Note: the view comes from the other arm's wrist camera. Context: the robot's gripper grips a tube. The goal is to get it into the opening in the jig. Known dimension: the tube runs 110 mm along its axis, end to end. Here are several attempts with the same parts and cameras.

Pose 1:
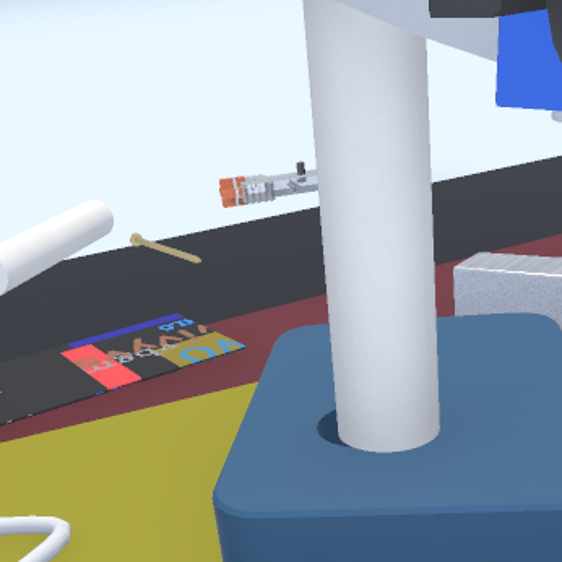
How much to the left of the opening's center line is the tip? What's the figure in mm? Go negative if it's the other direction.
-3.7

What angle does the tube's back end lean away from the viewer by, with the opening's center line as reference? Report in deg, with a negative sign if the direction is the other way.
+1

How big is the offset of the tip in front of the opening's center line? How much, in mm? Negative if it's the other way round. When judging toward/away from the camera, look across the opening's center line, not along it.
+4.2
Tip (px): [388, 429]
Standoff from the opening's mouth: 0.3 mm

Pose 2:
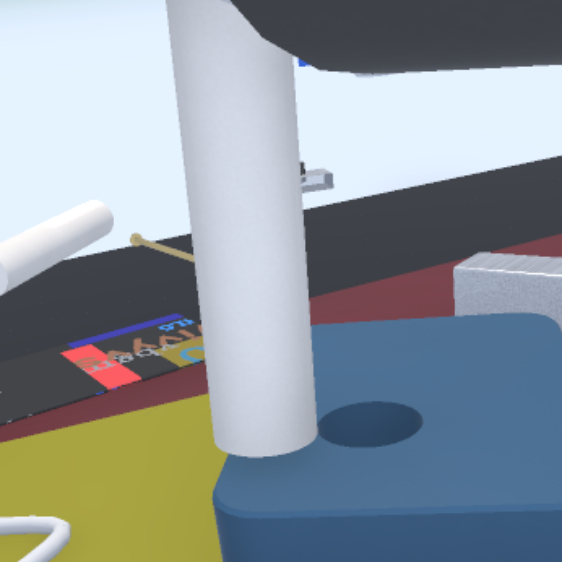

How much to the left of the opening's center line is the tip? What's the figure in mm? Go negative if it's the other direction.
+20.8

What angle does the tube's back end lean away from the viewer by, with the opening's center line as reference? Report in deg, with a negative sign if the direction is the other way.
+2

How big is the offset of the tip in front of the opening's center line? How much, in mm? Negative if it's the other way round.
+7.9
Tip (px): [265, 435]
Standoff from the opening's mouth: 3.6 mm

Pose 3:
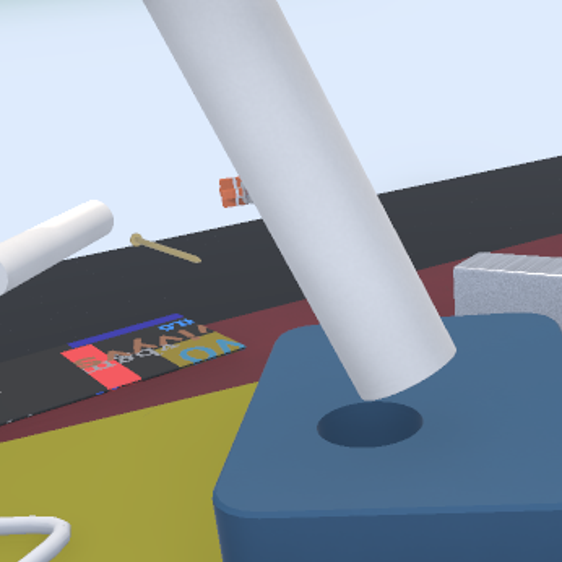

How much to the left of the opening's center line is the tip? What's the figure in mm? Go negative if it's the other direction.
-8.1

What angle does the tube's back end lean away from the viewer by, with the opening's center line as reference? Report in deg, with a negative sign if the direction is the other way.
+7

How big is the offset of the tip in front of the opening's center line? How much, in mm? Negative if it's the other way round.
+7.6
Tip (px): [407, 372]
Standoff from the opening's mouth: 13.7 mm
